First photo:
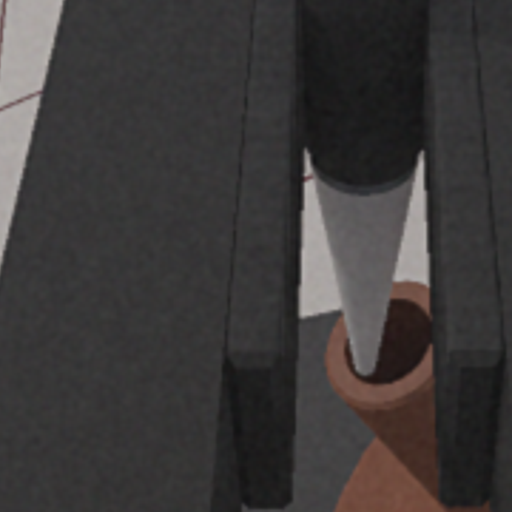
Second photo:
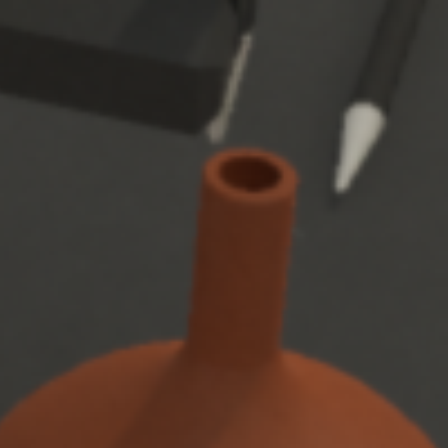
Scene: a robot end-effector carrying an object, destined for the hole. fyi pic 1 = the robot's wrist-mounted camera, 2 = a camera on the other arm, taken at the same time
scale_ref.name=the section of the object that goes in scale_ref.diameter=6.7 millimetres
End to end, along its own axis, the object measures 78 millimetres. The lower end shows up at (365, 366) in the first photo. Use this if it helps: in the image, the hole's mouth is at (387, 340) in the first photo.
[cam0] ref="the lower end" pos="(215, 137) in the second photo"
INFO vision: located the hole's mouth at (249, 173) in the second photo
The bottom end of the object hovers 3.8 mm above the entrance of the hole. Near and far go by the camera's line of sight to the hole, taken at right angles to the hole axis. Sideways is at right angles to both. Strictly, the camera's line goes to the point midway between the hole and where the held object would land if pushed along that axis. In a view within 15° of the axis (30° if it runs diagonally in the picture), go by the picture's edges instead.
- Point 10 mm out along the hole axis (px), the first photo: (329, 270)
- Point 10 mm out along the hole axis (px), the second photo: (257, 96)
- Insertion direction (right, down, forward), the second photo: [-0.07, 0.83, 0.56]
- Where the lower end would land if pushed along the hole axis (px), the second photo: (213, 166)
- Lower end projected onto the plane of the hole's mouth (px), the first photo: (387, 392)

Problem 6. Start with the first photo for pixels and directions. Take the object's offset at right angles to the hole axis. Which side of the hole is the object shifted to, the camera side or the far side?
The camera side, 3.4 mm.

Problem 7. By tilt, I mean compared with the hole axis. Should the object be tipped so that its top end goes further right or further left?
left

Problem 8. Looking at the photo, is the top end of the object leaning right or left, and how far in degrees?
Right, 22°

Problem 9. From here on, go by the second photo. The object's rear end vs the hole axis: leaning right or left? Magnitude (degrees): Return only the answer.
Left, 1 deg
